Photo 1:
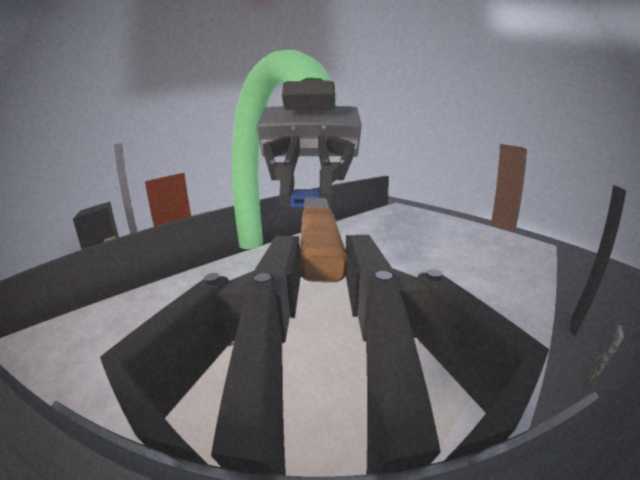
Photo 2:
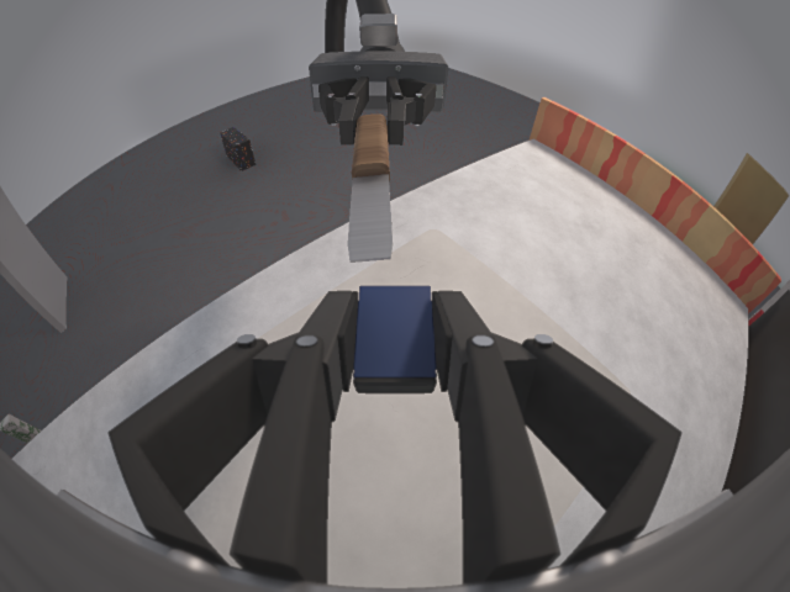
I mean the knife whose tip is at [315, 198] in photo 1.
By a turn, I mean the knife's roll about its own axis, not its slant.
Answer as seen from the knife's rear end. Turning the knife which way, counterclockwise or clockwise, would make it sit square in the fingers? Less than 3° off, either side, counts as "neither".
counterclockwise

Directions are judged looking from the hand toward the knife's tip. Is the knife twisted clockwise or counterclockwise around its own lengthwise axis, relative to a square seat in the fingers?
clockwise

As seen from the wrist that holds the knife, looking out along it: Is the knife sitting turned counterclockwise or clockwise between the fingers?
clockwise
